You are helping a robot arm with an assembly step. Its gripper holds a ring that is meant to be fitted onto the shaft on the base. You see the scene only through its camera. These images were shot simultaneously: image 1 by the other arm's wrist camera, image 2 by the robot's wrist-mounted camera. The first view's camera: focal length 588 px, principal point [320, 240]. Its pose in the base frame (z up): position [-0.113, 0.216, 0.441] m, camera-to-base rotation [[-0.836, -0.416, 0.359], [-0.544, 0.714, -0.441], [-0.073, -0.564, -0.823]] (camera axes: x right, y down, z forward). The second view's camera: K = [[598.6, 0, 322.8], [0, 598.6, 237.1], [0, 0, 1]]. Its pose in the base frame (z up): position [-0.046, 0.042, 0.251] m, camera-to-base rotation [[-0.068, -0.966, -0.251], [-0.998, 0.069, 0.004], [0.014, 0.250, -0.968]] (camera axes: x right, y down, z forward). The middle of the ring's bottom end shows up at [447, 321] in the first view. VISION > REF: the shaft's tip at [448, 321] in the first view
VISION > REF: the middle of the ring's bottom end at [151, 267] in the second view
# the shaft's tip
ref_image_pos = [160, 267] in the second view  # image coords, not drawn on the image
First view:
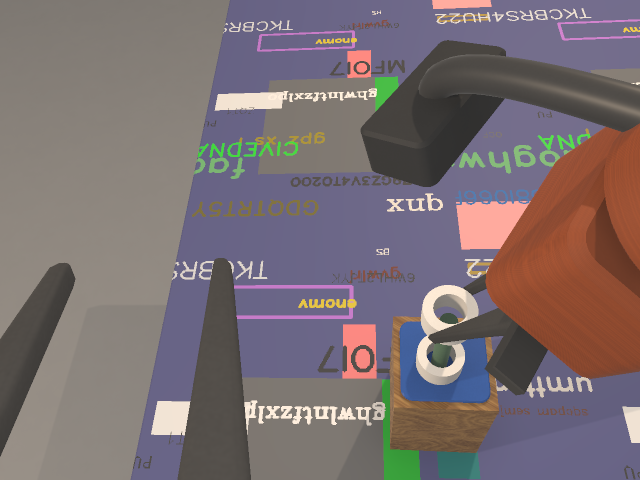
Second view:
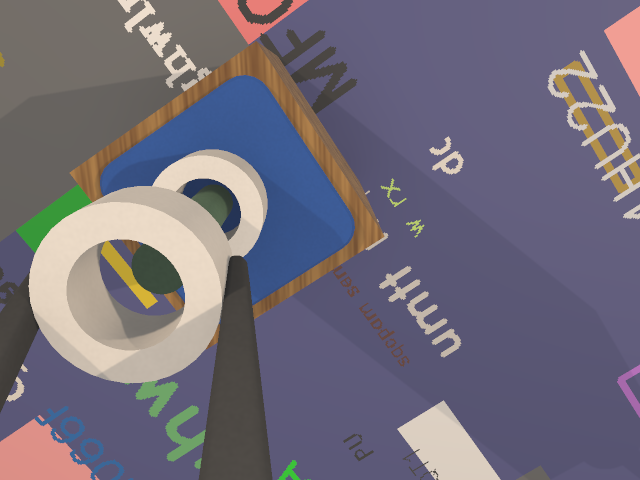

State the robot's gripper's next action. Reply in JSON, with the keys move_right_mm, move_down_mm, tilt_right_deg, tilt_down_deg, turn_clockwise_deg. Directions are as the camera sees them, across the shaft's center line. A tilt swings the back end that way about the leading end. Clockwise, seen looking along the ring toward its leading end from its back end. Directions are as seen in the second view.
{"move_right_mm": 1.1, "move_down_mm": 0.4, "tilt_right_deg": 0, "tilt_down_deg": 0, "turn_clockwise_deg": 0}
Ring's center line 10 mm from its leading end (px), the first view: [449, 312]
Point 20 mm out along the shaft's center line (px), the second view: [124, 310]
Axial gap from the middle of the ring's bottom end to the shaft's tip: 0.14 cm
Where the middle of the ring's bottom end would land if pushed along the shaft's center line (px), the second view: [153, 265]
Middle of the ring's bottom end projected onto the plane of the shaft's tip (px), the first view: [447, 322]
